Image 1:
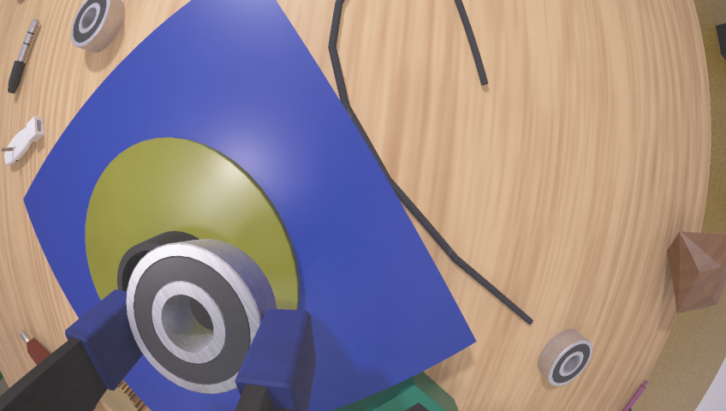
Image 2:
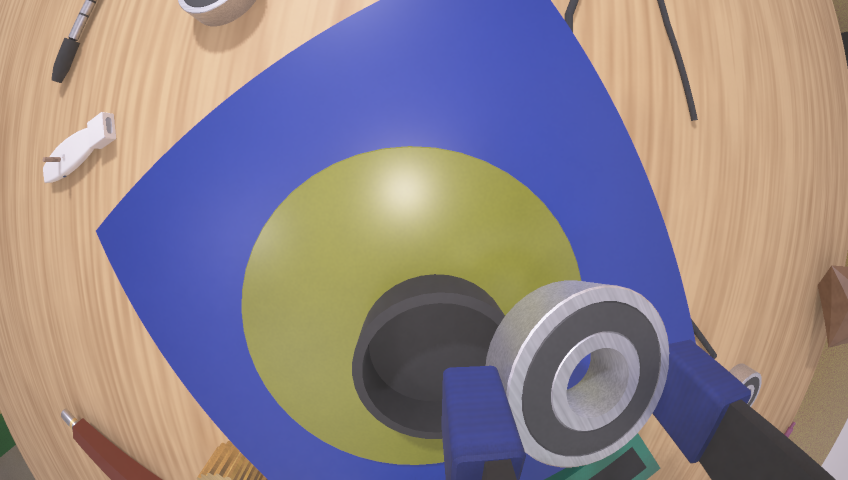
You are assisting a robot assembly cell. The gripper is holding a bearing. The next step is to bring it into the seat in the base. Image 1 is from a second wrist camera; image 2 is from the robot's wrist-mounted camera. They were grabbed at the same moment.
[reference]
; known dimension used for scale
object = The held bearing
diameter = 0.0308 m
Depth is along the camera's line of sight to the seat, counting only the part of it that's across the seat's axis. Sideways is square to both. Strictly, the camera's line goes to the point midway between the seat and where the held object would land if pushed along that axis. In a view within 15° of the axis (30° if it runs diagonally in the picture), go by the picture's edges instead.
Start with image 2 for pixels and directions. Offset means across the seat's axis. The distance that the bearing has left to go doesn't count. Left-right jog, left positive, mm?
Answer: 23 mm
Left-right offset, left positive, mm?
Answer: -23 mm
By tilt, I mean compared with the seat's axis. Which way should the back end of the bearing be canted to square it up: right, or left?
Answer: It should be canted left.
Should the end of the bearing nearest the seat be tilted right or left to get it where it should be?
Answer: right
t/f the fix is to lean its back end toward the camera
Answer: false
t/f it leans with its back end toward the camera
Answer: true
